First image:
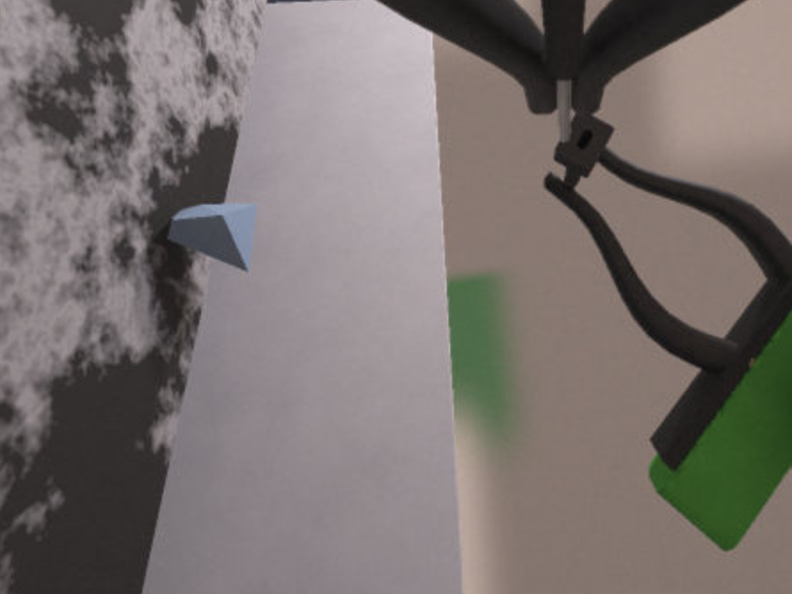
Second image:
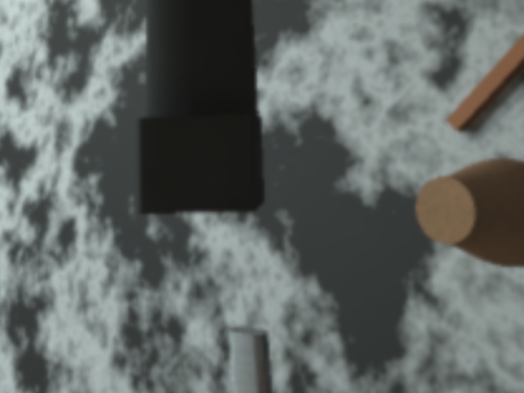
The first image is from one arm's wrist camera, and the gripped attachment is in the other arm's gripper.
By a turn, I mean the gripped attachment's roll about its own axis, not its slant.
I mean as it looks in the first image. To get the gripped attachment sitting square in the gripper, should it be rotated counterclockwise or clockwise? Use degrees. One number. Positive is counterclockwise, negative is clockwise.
-10
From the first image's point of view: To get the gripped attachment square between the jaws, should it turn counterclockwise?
no
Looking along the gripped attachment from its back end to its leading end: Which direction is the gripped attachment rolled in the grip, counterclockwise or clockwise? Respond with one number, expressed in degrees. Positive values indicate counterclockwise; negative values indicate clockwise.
-10
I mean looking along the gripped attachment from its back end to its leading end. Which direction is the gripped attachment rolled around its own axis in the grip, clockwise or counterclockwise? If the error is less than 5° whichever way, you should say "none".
clockwise
